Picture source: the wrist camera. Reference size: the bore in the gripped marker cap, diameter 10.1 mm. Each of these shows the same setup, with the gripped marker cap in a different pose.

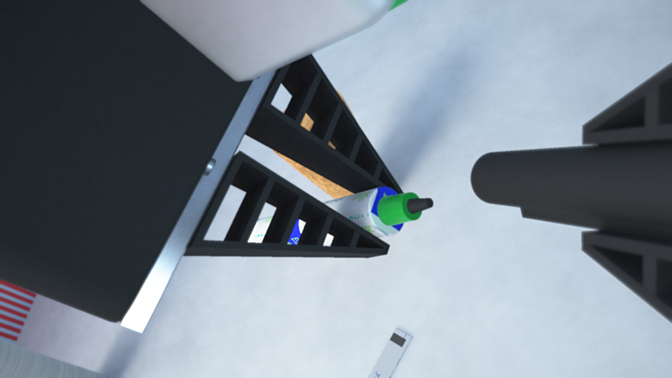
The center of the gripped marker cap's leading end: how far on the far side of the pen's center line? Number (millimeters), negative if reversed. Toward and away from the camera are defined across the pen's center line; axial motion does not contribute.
+4
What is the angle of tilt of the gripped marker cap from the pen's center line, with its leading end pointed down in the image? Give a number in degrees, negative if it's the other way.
-8
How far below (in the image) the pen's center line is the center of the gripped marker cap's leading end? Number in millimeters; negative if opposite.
-3
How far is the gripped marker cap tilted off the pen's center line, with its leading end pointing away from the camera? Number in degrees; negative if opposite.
+25
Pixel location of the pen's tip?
(430, 202)
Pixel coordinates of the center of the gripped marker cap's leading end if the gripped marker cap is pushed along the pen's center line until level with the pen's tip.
(435, 190)
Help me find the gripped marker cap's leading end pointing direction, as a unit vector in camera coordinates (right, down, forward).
[-0.23, -0.04, 0.97]
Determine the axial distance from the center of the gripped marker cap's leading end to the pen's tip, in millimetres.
20 mm

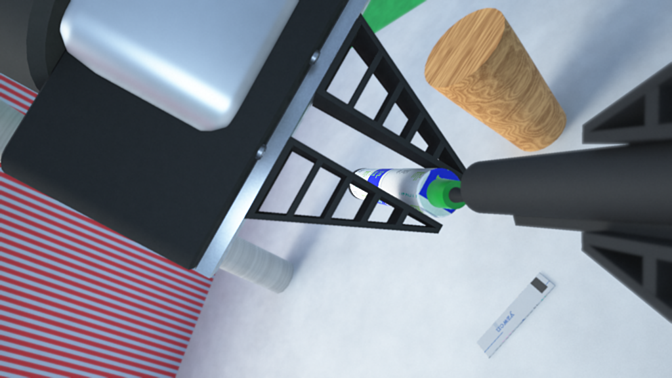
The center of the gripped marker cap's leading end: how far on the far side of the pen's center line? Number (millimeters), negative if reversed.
-2
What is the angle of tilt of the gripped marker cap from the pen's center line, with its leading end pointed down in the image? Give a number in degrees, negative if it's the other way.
+4
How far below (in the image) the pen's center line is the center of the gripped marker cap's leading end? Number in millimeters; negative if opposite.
-3
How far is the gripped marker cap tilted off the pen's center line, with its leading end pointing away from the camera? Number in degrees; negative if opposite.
-7
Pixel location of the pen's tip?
(467, 196)
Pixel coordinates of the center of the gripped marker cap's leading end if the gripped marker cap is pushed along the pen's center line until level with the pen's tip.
(461, 185)
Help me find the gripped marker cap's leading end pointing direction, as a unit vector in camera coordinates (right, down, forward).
[-0.32, 0.01, 0.95]
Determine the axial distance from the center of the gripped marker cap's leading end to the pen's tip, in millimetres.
11 mm

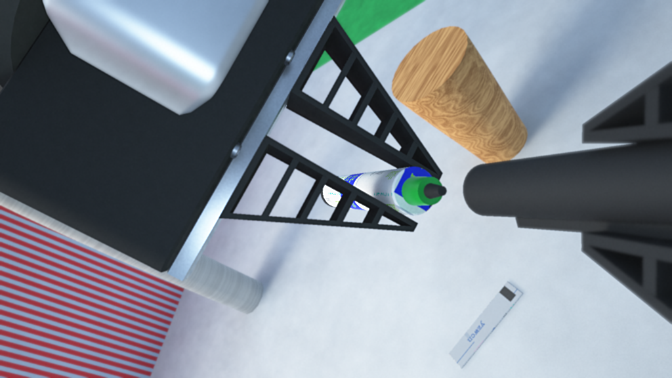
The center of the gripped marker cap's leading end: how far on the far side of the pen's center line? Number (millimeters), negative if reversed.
+4
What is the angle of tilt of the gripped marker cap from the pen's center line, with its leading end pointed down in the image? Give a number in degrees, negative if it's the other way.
+1
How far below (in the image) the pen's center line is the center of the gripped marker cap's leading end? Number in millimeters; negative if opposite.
0
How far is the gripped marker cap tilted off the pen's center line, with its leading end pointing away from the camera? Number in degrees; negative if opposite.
-2
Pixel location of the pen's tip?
(442, 190)
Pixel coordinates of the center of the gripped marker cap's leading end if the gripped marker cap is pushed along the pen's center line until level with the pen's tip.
(453, 190)
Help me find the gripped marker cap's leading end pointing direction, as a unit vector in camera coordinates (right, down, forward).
[-0.30, 0.03, 0.95]
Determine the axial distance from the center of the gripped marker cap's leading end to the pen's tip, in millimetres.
15 mm

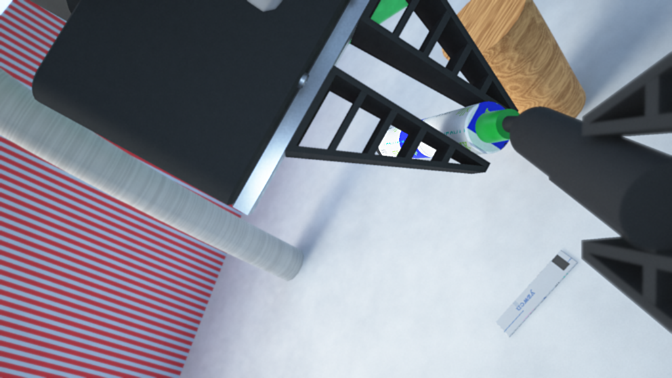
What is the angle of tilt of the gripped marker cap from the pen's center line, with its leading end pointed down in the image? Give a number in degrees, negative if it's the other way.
-13
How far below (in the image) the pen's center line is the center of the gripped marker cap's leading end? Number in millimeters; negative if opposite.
+3
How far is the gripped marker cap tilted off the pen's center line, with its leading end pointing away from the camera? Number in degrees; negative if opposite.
+18
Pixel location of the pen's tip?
(524, 121)
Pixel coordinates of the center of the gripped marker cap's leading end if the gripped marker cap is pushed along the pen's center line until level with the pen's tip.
(525, 133)
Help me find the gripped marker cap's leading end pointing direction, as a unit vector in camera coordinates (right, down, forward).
[0.07, -0.32, 0.95]
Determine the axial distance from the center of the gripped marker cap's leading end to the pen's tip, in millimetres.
5 mm
